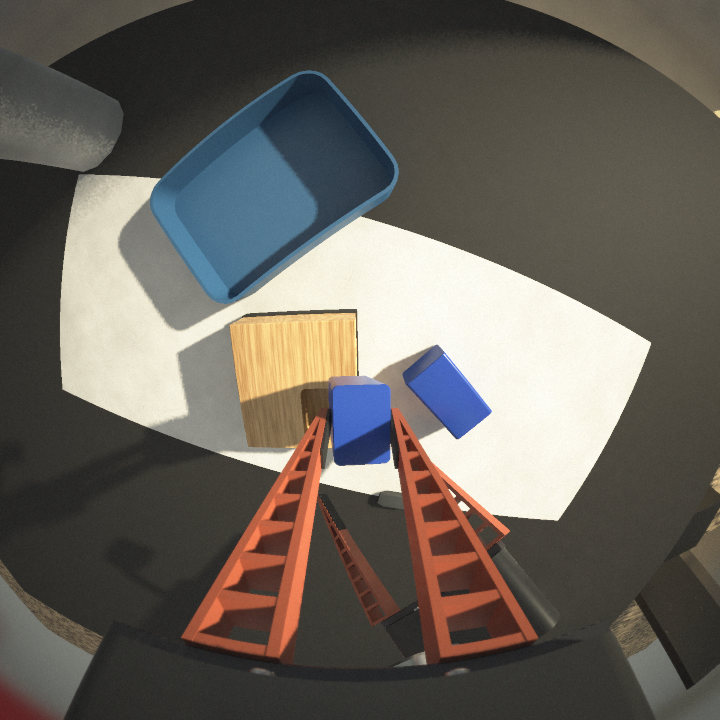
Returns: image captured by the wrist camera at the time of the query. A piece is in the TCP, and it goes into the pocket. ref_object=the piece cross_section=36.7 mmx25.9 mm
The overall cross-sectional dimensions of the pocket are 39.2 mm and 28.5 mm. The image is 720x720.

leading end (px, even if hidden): (349, 404)
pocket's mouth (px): (322, 415)
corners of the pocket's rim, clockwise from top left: (299, 388), (342, 388), (344, 439), (304, 439)
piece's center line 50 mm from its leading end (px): (358, 419)
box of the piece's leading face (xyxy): [328, 376, 369, 433]
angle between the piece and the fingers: 18°
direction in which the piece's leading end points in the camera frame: [-0.12, -0.03, 0.99]
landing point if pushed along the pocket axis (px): (349, 396)
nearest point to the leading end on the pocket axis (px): (320, 423)
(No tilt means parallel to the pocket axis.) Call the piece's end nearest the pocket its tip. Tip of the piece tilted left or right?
Left
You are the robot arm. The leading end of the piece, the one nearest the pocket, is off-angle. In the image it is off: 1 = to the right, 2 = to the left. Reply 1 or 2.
2
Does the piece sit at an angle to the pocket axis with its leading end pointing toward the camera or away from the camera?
away
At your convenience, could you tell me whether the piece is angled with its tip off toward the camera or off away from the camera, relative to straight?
Away
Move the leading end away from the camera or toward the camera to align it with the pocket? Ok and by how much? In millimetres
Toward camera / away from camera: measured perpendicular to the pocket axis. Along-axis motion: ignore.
away, 17 mm
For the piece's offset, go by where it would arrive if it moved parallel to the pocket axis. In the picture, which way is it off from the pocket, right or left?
right
